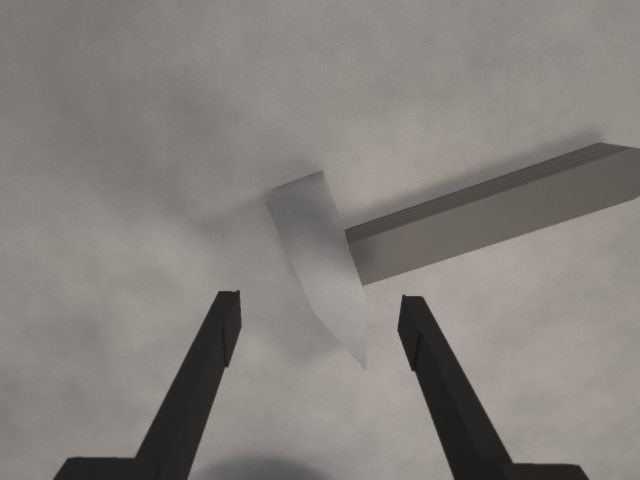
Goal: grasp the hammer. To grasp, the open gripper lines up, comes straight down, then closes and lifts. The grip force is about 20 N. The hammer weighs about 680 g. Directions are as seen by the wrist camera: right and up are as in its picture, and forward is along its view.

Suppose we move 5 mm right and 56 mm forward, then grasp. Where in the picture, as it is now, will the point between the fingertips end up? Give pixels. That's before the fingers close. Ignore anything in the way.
(328, 290)

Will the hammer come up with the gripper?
Yes.

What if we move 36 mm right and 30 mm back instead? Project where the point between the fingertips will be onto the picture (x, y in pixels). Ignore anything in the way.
(423, 327)

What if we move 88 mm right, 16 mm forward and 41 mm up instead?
(504, 219)
